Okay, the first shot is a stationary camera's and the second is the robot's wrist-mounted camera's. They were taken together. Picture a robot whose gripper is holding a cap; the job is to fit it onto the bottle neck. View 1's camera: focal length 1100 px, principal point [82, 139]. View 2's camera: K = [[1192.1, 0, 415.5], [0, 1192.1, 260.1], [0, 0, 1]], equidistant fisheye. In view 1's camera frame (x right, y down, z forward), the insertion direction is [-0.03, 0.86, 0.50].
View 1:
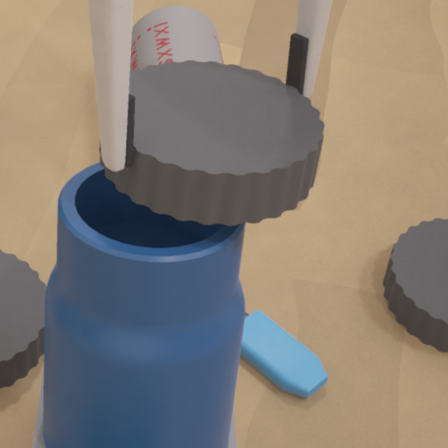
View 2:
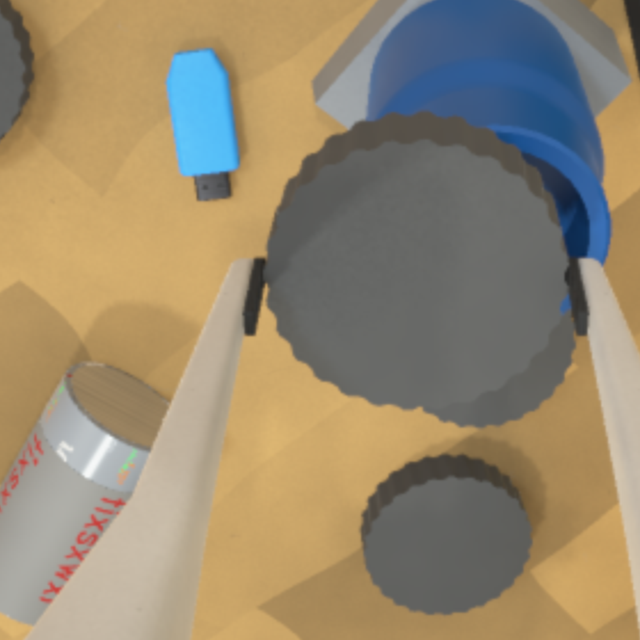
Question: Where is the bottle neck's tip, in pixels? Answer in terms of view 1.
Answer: [152, 202]

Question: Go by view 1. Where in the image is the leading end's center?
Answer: [206, 161]

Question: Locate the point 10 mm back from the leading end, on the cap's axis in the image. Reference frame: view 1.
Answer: [212, 120]

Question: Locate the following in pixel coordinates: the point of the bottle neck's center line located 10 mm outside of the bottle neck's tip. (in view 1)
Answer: [155, 161]

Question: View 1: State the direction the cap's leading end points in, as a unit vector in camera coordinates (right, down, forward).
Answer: [-0.06, 0.84, 0.53]

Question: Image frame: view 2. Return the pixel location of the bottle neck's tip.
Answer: [491, 238]

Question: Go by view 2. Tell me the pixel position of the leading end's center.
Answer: [416, 247]

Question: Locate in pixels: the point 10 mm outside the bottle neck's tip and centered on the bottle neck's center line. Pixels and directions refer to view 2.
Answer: [495, 270]

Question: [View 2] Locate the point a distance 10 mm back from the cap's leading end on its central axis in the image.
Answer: [415, 277]

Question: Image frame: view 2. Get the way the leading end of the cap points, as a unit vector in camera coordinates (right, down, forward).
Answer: [0.00, -0.45, 0.89]

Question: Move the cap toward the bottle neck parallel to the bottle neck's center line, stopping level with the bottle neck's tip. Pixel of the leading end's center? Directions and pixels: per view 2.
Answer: [416, 225]

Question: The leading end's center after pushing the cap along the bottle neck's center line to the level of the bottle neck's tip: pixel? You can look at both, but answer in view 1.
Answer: [203, 189]

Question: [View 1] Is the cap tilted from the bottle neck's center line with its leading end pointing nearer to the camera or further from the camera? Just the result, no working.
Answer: further

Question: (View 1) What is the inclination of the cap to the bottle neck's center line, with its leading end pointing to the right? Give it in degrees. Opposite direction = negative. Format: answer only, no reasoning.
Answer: -2

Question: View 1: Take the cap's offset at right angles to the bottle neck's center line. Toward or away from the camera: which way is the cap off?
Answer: Away from the camera

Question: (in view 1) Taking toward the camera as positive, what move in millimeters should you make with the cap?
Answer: 7 mm

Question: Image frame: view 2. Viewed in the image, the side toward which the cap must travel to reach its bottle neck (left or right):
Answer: Right

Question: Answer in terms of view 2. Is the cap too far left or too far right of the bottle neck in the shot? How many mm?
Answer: Left, 12 mm

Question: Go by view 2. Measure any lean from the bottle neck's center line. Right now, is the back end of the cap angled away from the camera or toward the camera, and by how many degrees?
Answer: Toward the camera, 3 degrees

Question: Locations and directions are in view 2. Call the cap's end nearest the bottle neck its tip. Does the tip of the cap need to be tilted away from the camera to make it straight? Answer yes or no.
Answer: no
